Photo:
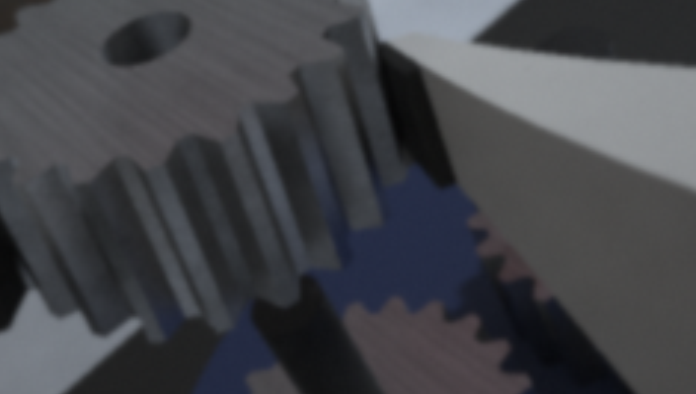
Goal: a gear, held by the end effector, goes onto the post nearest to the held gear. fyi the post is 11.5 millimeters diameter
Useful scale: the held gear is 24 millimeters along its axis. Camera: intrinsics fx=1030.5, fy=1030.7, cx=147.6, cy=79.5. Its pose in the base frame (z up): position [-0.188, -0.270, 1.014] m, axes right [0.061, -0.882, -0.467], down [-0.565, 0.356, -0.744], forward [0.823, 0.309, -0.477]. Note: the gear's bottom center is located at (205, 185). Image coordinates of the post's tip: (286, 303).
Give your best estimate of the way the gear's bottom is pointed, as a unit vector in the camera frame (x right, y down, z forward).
[0.33, 0.80, 0.50]
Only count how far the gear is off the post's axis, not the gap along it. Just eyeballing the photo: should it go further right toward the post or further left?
It should go further right.
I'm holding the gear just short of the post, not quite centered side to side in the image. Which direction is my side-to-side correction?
Rightward.
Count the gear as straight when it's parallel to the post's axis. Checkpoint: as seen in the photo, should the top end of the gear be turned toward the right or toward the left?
left
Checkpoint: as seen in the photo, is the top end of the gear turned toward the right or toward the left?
right
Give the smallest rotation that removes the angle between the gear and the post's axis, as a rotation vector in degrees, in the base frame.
[-8, -1, 0]
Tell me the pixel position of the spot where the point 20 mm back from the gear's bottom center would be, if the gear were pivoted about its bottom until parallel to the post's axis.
(134, 73)
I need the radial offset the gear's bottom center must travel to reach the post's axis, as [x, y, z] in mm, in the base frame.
[1.5, -0.1, 0.0]
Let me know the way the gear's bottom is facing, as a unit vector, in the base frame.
[-0.03, 0.14, -0.99]
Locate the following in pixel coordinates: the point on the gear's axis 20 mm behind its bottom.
(156, 63)
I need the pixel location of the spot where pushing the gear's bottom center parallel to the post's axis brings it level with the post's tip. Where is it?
(285, 311)
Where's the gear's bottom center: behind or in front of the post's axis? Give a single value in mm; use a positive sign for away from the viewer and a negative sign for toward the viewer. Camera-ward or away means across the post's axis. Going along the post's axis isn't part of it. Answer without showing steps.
-1.4
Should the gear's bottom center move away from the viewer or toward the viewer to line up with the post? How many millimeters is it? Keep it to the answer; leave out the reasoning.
Away, 1.4 mm
